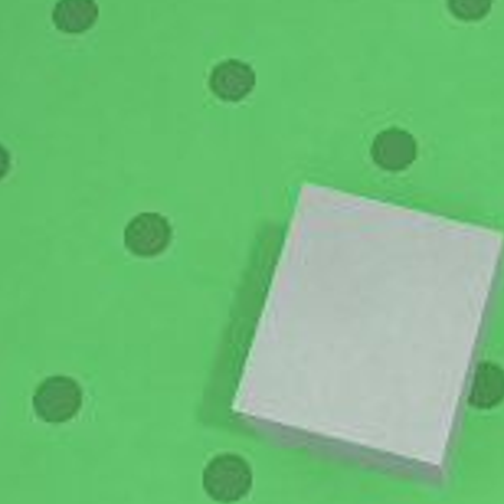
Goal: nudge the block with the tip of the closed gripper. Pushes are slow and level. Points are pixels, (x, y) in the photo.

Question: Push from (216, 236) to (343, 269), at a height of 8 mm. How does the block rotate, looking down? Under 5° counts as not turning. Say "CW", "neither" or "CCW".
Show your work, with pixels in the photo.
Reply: In the photo, it goes mostly right.
The center of mass is at (377, 342). Projected to the push's height, it's at (380, 351).
The push's line passes above the center of mass.
Pushing right, above the center of mass, turns it clockwise.
Answer: CW
